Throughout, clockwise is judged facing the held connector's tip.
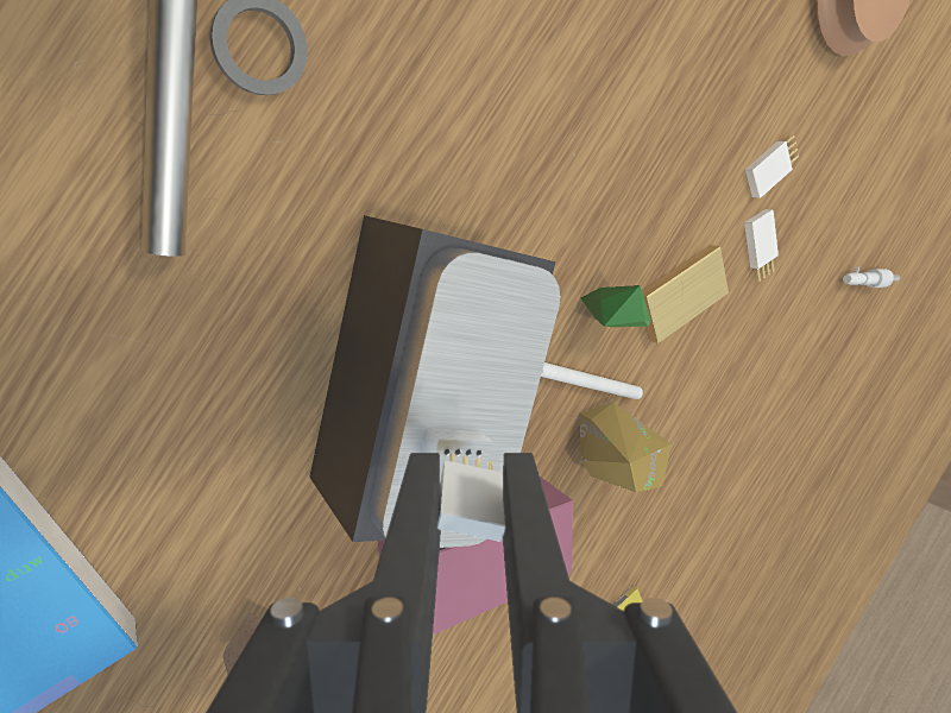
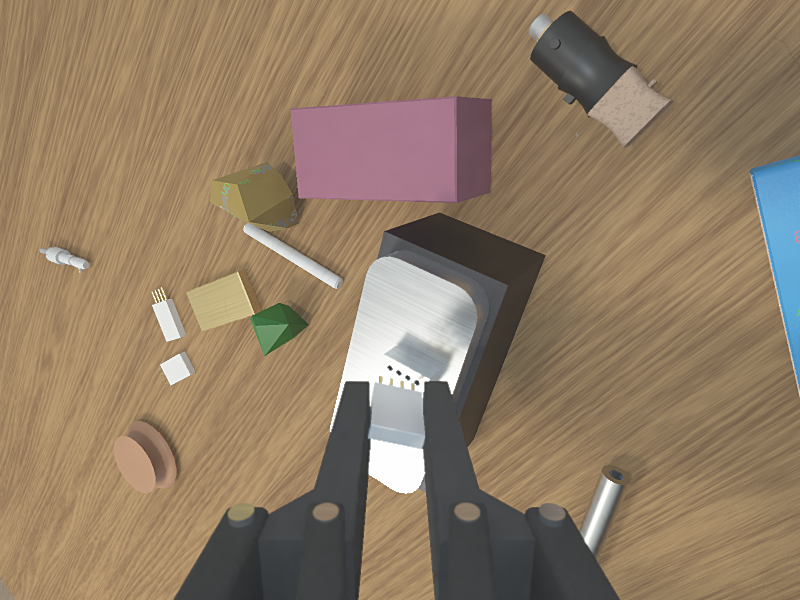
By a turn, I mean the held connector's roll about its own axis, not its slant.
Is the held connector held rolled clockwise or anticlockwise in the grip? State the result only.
Anticlockwise
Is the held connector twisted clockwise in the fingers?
No
